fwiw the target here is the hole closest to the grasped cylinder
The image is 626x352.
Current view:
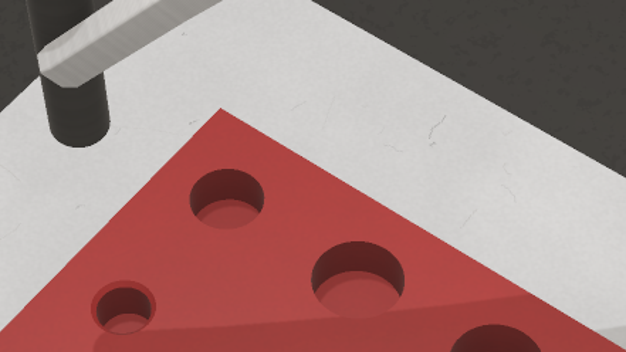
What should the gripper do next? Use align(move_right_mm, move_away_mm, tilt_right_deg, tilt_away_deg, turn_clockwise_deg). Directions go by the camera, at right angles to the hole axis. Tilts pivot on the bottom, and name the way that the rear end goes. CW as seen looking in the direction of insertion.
align(2.2, -2.2, 0, 2, 0)

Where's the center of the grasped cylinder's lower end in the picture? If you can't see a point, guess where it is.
x=80, y=124

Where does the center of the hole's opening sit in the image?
x=123, y=307

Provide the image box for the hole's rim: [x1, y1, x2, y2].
[95, 284, 151, 330]

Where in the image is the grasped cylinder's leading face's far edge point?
x=76, y=103

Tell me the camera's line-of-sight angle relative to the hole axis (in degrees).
34

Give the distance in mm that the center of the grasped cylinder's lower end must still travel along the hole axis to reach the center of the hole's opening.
42.9 mm

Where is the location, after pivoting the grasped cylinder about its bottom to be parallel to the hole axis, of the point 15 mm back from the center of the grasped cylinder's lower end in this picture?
x=68, y=52

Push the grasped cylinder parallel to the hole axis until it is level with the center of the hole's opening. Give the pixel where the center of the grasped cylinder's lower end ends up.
x=107, y=297

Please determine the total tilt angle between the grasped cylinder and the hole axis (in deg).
2
